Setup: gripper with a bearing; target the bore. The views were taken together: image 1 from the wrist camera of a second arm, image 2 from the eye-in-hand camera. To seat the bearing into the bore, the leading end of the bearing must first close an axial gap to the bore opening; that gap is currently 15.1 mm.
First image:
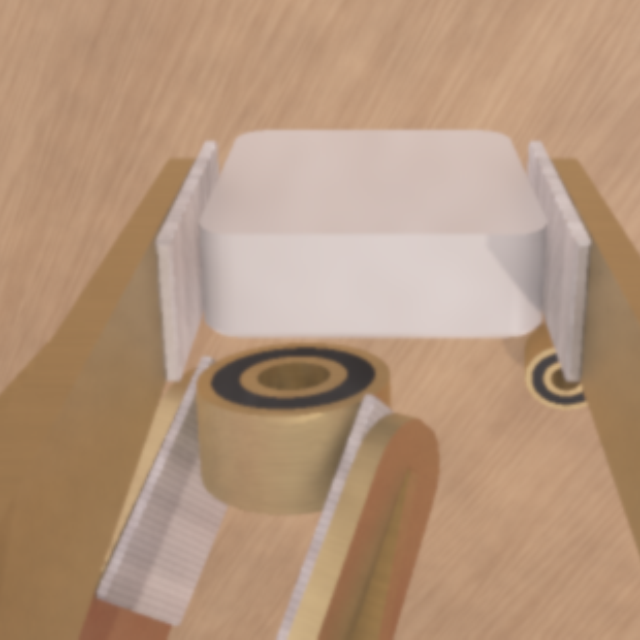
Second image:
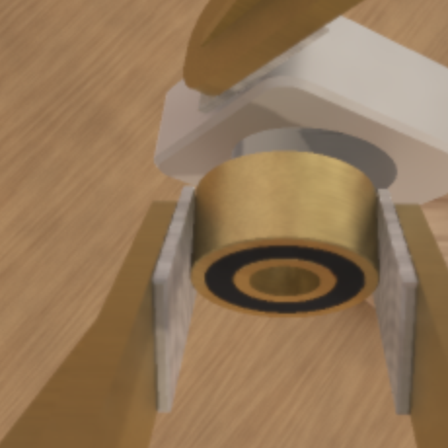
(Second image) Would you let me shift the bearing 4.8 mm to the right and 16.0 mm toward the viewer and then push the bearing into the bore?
No. That move goes the wrong way. Swing the bearing's rear end 6° to the left and 6° away from the viewer, pivoting on its leading end. Shift the bearing 4.8 mm to the right and 16.0 mm away from the viewer. Then guide it straight in.
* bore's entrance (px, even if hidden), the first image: x=364, y=271
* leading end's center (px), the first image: x=293, y=375
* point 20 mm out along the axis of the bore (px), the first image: x=364, y=368
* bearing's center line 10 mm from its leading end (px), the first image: x=295, y=429
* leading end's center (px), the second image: x=285, y=199
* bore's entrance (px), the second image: x=313, y=167
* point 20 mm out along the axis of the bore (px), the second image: x=303, y=255
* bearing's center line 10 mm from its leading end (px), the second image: x=285, y=246
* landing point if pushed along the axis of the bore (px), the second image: x=294, y=129
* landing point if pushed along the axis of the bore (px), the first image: x=291, y=298
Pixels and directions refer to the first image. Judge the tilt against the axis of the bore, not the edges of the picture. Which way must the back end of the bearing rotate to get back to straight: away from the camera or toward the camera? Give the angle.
Away from the camera, 9°
